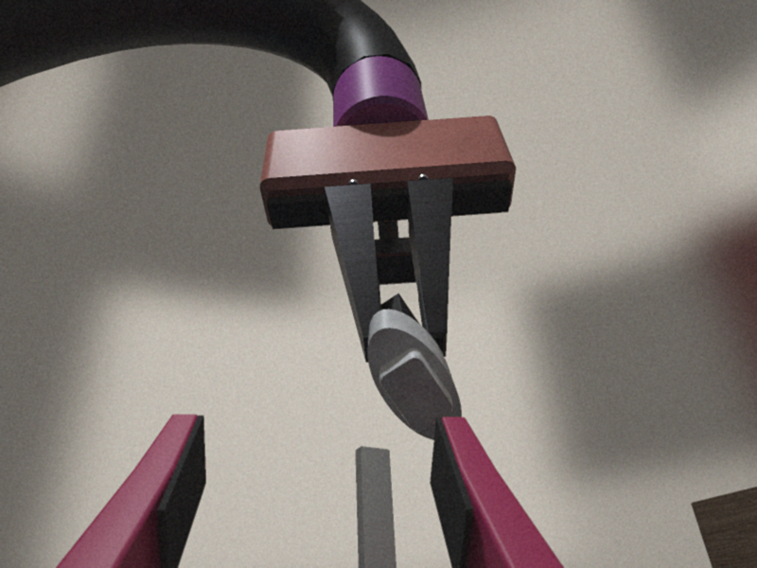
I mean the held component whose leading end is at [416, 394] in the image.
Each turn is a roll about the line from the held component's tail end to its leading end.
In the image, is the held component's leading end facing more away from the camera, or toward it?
toward

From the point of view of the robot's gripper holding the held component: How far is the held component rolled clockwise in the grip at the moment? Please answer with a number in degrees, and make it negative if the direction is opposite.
30

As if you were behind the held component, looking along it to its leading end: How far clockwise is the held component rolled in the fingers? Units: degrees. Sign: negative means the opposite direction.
30

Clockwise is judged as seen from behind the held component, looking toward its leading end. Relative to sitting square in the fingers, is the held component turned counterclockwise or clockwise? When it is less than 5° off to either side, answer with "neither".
clockwise
